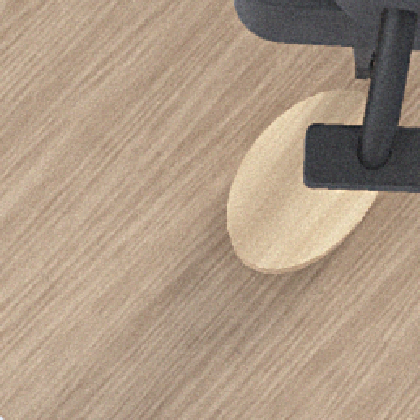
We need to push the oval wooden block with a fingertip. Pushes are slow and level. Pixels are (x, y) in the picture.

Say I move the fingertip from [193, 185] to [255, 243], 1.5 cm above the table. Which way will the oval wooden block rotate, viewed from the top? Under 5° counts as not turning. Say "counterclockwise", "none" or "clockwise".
counterclockwise
